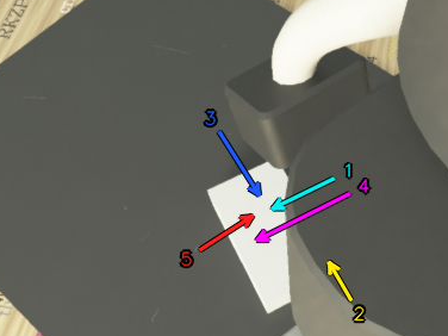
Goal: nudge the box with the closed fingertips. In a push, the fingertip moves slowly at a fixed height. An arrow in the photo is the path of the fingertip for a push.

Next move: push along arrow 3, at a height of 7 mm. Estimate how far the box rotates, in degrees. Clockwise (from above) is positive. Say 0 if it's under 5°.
0
